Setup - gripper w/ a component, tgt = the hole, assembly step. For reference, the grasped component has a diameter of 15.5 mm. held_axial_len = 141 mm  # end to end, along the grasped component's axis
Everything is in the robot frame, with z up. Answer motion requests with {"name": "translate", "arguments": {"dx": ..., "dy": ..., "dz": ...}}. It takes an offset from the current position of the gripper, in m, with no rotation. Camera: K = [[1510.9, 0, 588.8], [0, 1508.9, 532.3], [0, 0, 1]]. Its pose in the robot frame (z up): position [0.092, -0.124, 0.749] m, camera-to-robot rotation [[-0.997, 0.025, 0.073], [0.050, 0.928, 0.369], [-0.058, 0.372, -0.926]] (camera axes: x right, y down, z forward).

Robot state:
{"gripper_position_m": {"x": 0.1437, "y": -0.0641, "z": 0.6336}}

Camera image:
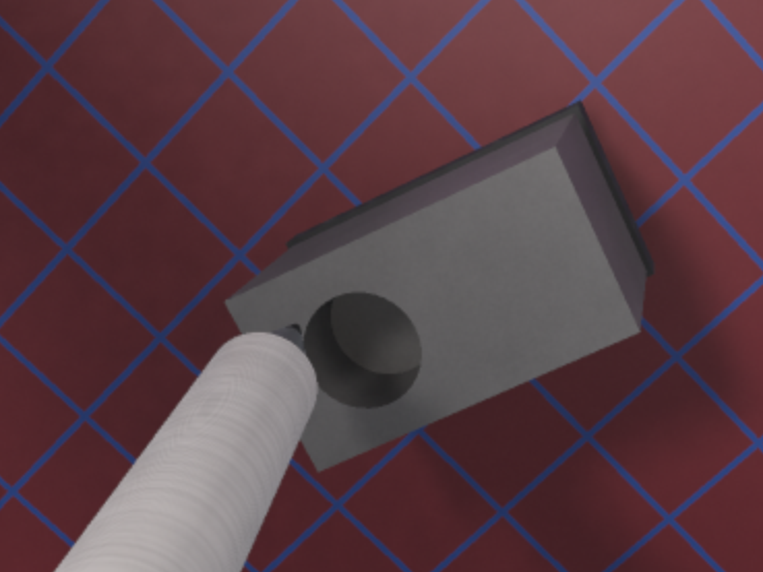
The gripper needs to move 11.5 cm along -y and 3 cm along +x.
{"name": "translate", "arguments": {"dx": 0.0300, "dy": -0.1150, "dz": 0.0000}}

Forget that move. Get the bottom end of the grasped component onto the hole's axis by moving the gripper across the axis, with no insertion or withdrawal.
{"name": "translate", "arguments": {"dx": -0.0091, "dy": 0.0059, "dz": 0.0000}}
